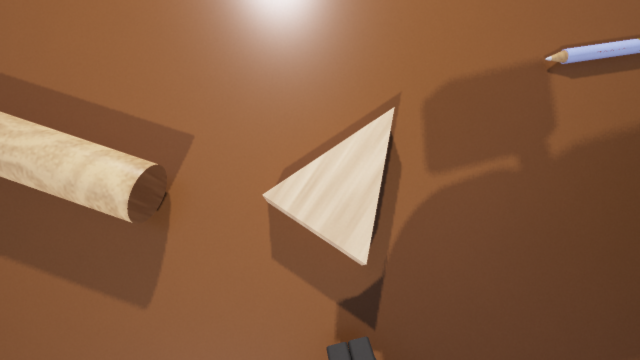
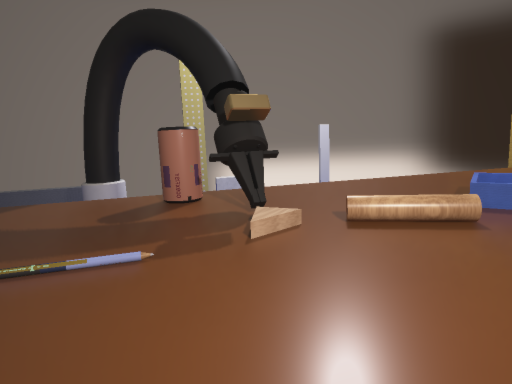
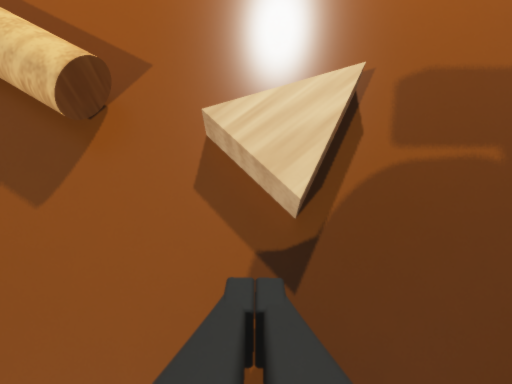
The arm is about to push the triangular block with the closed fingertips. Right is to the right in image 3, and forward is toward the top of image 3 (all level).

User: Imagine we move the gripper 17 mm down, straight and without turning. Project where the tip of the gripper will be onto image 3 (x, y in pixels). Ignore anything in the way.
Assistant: [254, 311]

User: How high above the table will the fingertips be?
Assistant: -6 mm

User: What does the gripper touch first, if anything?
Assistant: The table

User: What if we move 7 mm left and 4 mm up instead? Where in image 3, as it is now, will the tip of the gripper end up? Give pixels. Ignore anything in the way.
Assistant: [231, 299]

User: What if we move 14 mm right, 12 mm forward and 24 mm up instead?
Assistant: [305, 241]
